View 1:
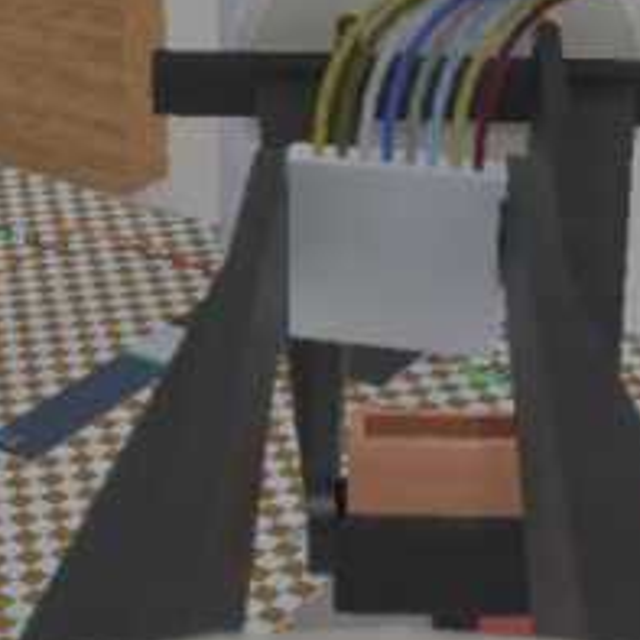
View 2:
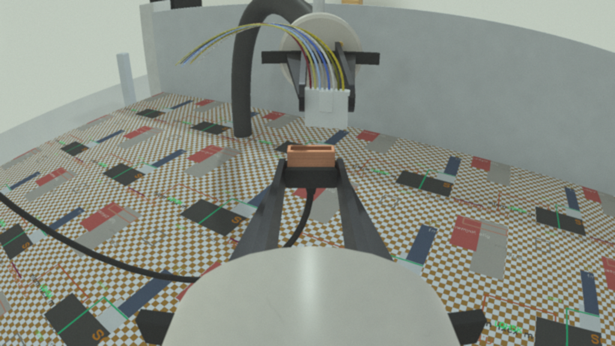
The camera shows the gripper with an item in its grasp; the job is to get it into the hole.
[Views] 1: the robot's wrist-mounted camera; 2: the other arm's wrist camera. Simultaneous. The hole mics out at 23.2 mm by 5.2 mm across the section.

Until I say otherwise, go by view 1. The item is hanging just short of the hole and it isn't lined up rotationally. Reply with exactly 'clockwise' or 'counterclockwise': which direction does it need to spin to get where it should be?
counterclockwise

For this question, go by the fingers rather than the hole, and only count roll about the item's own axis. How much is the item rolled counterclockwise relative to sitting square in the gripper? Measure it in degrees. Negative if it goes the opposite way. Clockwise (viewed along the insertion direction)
-11
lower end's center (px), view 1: [393, 338]
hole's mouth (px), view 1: [464, 426]
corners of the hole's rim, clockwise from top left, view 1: [364, 413], [562, 417], [565, 439], [363, 436]
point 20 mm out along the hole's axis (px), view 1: [470, 271]
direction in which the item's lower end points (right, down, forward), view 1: [-0.02, 0.93, 0.37]
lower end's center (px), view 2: [326, 126]
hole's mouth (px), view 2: [311, 148]
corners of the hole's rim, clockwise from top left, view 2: [290, 146], [331, 146], [331, 150], [290, 150]
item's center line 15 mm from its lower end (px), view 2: [326, 100]
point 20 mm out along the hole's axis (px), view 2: [311, 114]
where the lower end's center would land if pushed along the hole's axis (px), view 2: [325, 146]
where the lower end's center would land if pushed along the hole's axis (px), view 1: [391, 434]

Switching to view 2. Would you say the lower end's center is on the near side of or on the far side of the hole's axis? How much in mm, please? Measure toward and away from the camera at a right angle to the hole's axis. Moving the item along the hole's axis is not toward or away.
far side, 2.3 mm

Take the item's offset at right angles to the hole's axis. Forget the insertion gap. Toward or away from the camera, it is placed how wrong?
Too far away from the camera

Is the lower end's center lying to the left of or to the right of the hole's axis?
right

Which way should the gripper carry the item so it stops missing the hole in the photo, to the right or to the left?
It should carry it to the left.
